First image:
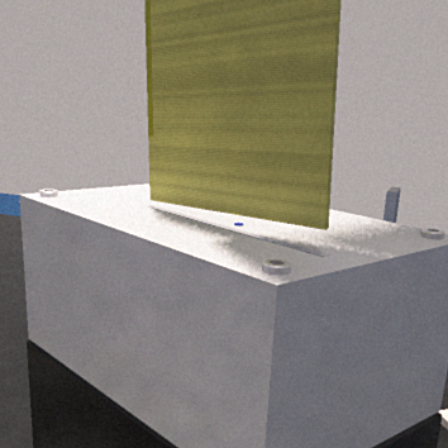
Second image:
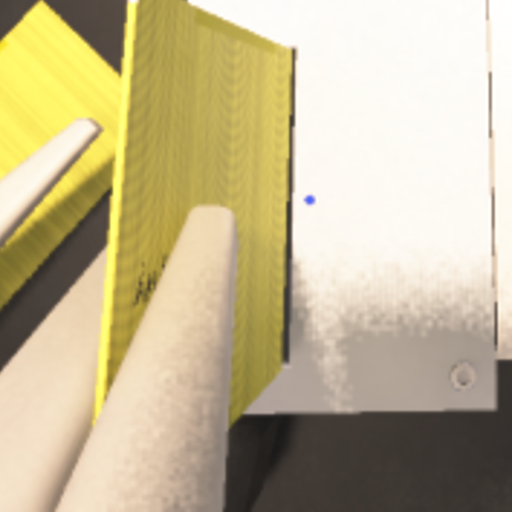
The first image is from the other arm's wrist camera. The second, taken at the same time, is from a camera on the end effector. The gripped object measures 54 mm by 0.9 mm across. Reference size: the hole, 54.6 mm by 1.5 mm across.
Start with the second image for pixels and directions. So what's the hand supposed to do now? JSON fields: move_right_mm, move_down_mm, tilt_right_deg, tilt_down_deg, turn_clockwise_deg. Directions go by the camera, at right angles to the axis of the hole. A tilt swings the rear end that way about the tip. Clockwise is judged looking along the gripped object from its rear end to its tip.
{"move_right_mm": 0.0, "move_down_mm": -0.1, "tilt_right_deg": 0, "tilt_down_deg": 3, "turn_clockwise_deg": 0}
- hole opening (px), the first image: (224, 227)
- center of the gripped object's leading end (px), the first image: (225, 213)
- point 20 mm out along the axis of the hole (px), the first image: (229, 128)
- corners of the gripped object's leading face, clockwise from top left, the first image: (153, 201), (156, 200), (322, 228), (319, 229)
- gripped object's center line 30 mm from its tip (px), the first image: (226, 59)
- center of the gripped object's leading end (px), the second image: (284, 203)
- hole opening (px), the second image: (288, 200)
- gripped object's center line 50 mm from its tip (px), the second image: (209, 225)
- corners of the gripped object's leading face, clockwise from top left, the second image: (287, 57), (292, 57), (281, 361), (276, 362)
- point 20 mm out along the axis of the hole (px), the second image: (263, 214)
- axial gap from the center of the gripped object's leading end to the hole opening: 3.0 mm
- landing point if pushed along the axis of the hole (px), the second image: (288, 200)
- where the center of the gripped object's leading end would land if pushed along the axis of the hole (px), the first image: (225, 227)
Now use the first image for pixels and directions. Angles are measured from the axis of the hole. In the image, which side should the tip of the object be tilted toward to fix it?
Left
